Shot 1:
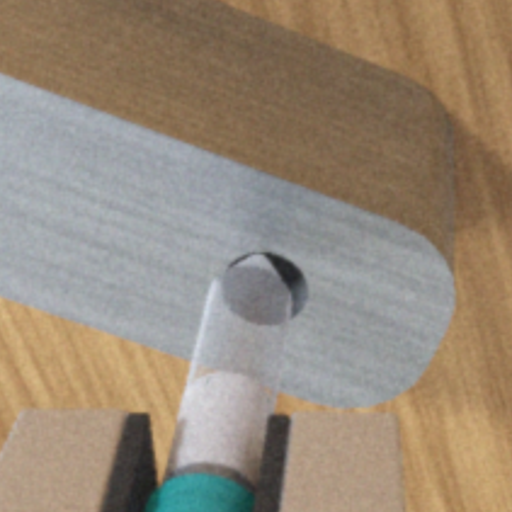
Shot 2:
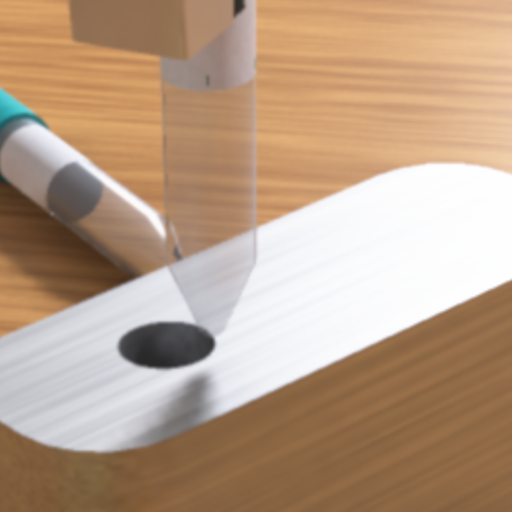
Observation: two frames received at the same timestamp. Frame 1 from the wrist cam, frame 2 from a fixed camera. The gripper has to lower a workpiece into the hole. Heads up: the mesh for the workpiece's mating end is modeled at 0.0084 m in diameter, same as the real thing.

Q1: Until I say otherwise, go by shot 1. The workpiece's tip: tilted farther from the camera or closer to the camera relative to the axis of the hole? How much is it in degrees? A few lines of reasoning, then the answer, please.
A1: If it were straight, the workpiece would be seen about 32° from end-on
It's seen about 32° from end-on
Its back end leans 32 - 32 = 0°
So: 0°
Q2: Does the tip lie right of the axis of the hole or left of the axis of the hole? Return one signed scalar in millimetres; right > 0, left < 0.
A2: -1.2
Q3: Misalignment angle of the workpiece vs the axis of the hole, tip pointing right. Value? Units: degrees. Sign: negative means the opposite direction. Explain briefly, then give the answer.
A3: Tip at [258, 262]
30 mm back along its center line: [223, 433]
If it were straight, that would be at [226, 437]
The difference has a component of 4.0 px left
At about 11.19 px/mm, that's 4.0 / 11.19 = 0.4 mm
Its back end leans asin(0.4 / 30) = 1° that way, so its tip points right
So: 1
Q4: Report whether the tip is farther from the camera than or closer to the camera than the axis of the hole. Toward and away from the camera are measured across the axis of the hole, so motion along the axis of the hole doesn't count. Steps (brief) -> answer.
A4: Shot 1: tip at [258, 262], hole at [264, 289]
Shot 2: tip at [212, 331], hole at [166, 344]
Let g be the gap along the axis, d the offset away from shot 1's camera, and s the offset to the right in shot 1
s ≈ -1.2 mm
In shot 1 it looks -2.6 mm out along the axis: 0.55 g + 0.84 d + 0.01 s = -2.6
In shot 2 it looks 1.1 mm out along the axis: 0.87 g + 0.32 d - 0.37 s = 1.1
Solving: g = 2.5 mm, d = -4.7 mm
So: Closer
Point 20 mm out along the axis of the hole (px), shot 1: [246, 399]
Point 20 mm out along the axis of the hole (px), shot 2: [158, 154]
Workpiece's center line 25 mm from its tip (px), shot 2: [208, 86]
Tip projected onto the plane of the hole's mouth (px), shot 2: [213, 353]
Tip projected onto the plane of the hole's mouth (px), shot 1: [260, 250]
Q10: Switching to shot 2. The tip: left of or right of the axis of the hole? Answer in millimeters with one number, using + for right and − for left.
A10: 4.4
